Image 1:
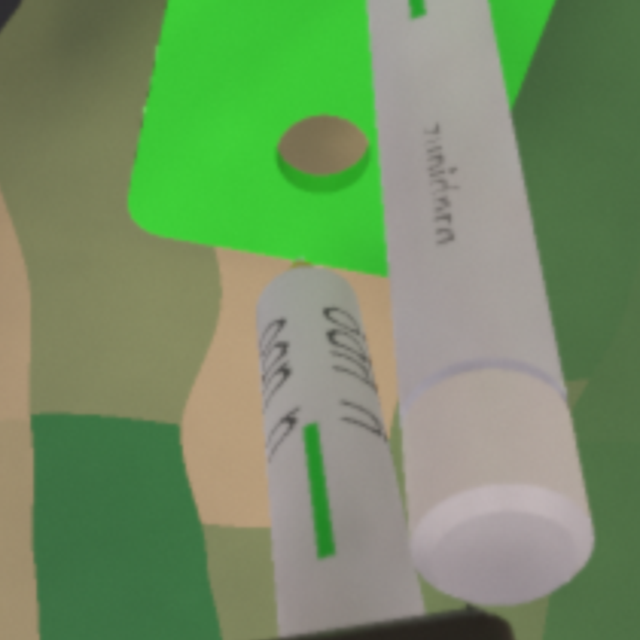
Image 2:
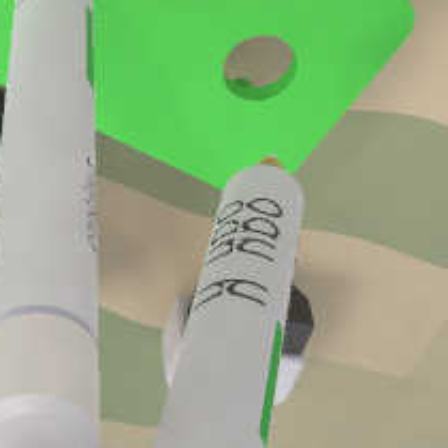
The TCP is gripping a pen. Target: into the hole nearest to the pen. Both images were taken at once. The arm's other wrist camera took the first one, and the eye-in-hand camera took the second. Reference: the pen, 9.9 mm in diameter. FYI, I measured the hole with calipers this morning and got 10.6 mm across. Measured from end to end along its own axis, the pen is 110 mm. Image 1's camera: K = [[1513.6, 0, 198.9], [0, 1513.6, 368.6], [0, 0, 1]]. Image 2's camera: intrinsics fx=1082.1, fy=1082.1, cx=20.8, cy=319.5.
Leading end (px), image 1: (300, 262)
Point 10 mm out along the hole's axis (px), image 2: (268, 105)

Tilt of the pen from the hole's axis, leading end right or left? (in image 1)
Left

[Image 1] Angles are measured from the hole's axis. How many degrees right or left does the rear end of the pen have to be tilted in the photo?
3° left.
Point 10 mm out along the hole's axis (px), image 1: (324, 208)
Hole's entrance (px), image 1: (323, 155)
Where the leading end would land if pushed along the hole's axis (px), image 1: (299, 159)
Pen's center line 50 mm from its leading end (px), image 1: (339, 535)
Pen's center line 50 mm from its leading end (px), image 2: (223, 386)
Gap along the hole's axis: 18 mm
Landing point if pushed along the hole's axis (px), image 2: (255, 85)
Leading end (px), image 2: (272, 156)
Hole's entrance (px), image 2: (259, 68)

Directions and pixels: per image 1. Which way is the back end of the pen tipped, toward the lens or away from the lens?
Toward the lens

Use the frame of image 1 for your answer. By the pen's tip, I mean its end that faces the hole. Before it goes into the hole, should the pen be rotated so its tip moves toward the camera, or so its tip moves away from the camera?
It should be rotated so its tip moves toward the camera.
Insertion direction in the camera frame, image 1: [0.04, -0.67, 0.74]
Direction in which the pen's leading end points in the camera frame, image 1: [0.00, -0.46, 0.89]

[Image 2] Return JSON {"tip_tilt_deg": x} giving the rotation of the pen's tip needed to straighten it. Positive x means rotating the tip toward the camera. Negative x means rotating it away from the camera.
{"tip_tilt_deg": 11}

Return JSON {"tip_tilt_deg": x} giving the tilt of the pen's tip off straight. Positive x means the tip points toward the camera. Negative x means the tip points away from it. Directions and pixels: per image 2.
{"tip_tilt_deg": -11}
